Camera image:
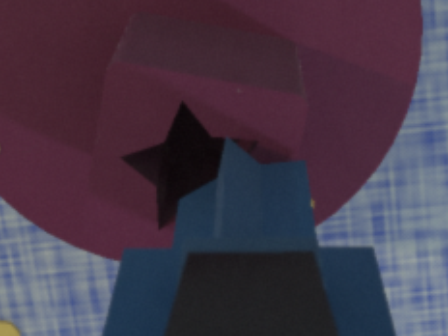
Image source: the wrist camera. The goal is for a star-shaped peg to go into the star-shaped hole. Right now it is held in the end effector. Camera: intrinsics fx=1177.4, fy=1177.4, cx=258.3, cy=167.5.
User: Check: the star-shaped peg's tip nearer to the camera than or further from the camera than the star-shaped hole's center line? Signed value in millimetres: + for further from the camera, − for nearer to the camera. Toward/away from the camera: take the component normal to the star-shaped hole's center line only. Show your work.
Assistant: Tip at (248, 197), star-shaped hole at (192, 170)
Gap along the axis ≈ 1.4 mm
Pushed straight in, it lands at (248, 195)
Its miss has a component of 21.1 px further from the camera
Scale that way ≈ 4.14 px/mm
Offset = 21.1 / 4.14 = 5.1 mm
Answer: 5.1

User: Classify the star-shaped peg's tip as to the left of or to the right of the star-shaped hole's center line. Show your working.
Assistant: Tip at (248, 197), star-shaped hole at (192, 170)
Gap along the axis ≈ 1.4 mm
Pushed straight in, it lands at (248, 195)
Its miss has a component of 57.7 px to the right
Scale that way ≈ 4.41 px/mm
Offset = 57.7 / 4.41 = 13.1 mm
Answer: right

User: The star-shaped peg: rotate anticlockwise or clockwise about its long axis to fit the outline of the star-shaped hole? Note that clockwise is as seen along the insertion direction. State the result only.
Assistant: clockwise

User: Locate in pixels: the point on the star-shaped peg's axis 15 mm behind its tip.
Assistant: (249, 222)

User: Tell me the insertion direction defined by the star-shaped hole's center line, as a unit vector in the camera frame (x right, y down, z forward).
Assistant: [-0.01, -0.33, 0.94]

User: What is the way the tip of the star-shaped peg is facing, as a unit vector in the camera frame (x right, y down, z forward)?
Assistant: [-0.01, -0.33, 0.94]

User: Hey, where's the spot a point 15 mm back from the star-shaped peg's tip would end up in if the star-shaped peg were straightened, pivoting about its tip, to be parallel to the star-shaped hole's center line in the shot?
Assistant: (249, 222)

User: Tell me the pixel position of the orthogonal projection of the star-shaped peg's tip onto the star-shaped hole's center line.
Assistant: (192, 172)

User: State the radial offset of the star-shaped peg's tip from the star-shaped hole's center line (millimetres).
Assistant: 14.1
